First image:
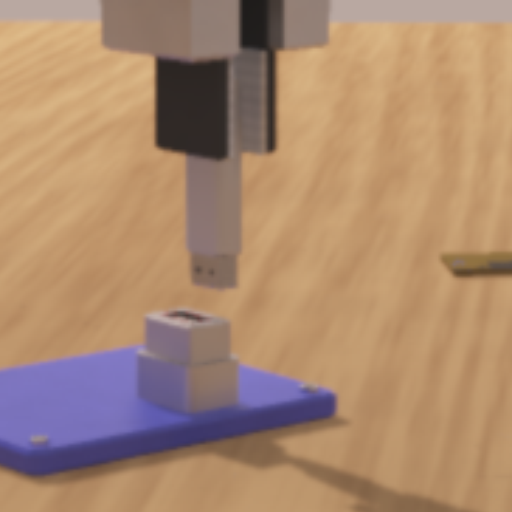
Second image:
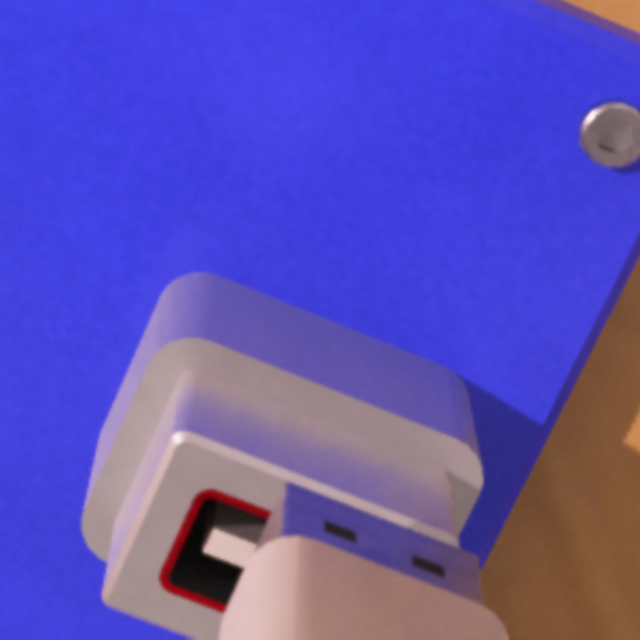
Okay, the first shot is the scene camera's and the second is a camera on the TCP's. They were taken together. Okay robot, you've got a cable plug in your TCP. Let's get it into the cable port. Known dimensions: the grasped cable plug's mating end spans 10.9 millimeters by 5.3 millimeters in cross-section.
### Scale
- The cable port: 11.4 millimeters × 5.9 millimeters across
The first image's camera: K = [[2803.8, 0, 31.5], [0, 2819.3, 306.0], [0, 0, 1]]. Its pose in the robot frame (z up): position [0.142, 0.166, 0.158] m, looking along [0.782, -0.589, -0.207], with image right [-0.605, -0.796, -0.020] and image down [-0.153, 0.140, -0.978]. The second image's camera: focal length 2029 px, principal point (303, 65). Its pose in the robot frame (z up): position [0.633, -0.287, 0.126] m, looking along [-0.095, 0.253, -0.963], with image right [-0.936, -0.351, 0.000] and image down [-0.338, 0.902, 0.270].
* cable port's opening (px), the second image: (279, 575)
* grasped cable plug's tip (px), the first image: (214, 285)
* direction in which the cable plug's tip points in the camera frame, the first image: [0.02, 0.98, 0.17]
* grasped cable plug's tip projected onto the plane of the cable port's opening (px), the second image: (359, 498)
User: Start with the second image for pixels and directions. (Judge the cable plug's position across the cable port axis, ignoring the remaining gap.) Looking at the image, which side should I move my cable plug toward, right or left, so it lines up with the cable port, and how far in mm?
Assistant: Left, 4.5 mm
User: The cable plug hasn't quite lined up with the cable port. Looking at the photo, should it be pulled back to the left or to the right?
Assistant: It should be pulled back to the left.
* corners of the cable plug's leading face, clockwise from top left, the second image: (285, 478), (479, 554), (438, 638), (247, 564)
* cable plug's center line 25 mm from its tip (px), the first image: (213, 174)
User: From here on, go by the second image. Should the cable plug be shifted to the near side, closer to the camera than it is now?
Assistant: No
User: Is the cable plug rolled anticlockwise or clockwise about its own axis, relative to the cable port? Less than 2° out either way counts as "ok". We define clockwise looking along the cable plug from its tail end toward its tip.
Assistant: ok
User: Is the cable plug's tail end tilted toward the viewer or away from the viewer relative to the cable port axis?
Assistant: toward
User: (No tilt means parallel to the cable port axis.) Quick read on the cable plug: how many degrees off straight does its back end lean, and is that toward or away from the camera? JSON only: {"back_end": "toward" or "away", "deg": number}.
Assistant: {"back_end": "toward", "deg": 2}
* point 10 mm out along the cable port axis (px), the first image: (186, 273)
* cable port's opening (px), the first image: (187, 316)
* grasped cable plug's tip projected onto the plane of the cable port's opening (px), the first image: (214, 314)
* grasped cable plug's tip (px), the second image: (363, 559)
